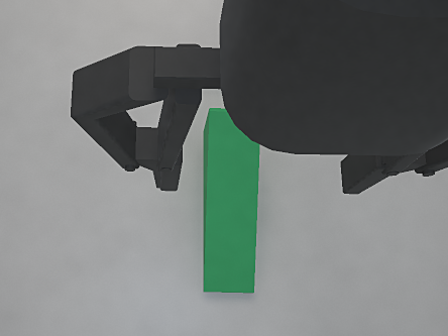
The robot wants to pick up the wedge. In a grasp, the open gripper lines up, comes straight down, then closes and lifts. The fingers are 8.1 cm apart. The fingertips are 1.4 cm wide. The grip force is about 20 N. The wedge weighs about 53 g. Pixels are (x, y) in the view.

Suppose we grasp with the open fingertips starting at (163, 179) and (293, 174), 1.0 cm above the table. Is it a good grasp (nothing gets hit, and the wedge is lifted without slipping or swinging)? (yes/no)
yes
